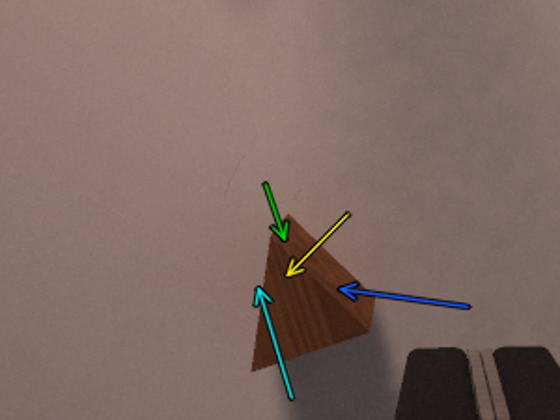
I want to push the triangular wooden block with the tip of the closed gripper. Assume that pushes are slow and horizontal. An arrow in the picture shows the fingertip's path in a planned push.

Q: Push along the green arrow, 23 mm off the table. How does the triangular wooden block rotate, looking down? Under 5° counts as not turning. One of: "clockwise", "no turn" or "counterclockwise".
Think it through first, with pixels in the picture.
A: The push goes from [265, 184] to [284, 238].
In the picture, it goes mostly down.
The center of mass is at [304, 296].
The push's line passes through the center of mass.
Pushing down, through the center of mass, slides it with almost no turn.
Answer: no turn
